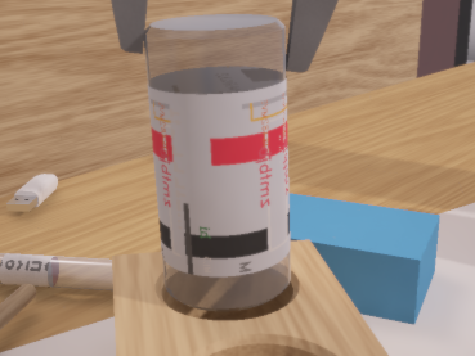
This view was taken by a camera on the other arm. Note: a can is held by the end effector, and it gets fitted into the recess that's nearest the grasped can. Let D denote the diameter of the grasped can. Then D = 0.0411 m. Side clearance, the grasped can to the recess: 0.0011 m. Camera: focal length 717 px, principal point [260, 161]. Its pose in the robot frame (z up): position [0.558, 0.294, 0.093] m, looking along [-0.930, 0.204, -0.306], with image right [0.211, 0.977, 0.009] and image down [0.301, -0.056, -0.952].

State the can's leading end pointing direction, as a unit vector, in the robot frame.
[0.01, 0.04, -1.00]
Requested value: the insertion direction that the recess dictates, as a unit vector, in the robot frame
[0.00, 0.00, -1.00]
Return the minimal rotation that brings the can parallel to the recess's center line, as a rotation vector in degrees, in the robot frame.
[-3, 0, 0]
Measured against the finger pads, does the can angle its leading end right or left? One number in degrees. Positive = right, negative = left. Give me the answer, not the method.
10
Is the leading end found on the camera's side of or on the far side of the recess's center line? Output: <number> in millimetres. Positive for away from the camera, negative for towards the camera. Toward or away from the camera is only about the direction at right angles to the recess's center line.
-1.2
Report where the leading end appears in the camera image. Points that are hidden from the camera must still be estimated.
[228, 282]
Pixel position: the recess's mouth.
[227, 283]
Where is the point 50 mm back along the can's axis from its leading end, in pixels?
[220, 135]
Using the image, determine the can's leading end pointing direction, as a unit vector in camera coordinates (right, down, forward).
[0.03, 0.95, 0.31]
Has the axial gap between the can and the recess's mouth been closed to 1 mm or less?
Yes
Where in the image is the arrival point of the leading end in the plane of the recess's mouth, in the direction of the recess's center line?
[228, 285]
